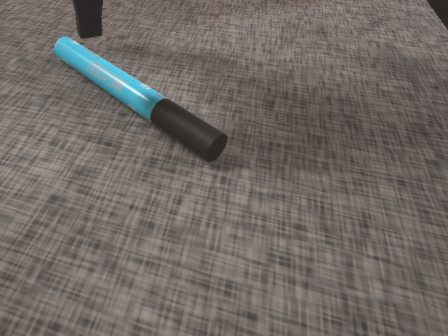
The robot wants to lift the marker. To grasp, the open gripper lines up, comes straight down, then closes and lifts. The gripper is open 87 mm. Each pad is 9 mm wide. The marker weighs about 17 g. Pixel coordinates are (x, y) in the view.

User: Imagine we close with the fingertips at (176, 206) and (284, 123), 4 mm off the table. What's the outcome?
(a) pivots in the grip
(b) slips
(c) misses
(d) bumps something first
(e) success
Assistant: c
